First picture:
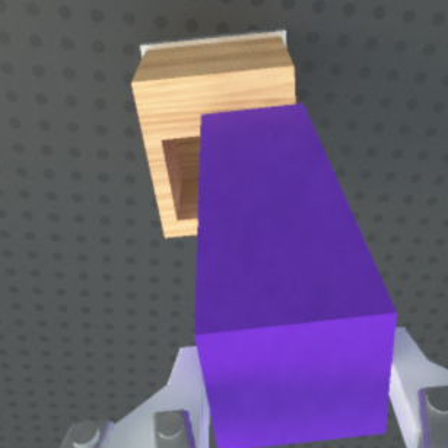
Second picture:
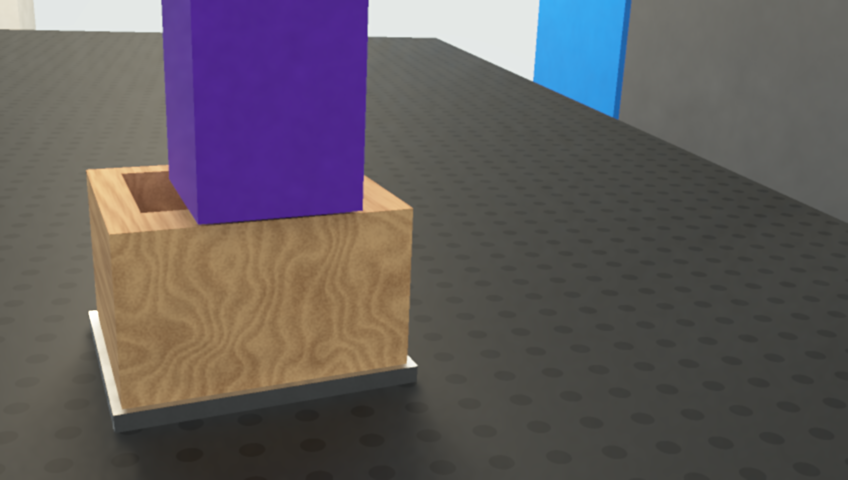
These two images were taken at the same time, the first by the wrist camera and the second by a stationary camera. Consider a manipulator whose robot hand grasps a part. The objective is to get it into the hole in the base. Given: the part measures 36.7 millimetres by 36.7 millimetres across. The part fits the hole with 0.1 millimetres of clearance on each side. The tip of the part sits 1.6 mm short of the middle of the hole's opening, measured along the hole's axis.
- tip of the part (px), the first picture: [255, 154]
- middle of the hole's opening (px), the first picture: [216, 177]
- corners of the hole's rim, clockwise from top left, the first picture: [160, 139], [260, 129], [266, 211], [176, 220]
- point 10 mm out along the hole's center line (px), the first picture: [216, 191]
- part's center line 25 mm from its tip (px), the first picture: [262, 188]
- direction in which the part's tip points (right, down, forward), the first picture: [-0.06, -0.51, 0.86]
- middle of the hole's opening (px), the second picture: [208, 186]
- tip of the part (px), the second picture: [262, 194]
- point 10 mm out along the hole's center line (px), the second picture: [206, 146]
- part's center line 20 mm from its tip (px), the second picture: [261, 109]
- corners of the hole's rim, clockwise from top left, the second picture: [121, 173], [262, 165], [302, 200], [140, 213]
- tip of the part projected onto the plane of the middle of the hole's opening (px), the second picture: [262, 200]
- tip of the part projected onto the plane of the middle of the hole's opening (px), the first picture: [255, 152]
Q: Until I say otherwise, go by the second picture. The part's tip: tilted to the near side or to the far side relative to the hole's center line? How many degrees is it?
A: 1.0° to the far side
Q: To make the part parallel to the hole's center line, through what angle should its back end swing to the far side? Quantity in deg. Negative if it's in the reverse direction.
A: 1.0
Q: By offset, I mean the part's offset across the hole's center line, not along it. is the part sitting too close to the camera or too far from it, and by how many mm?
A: too close to the camera, 13.6 mm
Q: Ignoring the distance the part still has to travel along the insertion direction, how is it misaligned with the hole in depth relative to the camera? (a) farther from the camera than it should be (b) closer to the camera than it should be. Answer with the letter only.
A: b
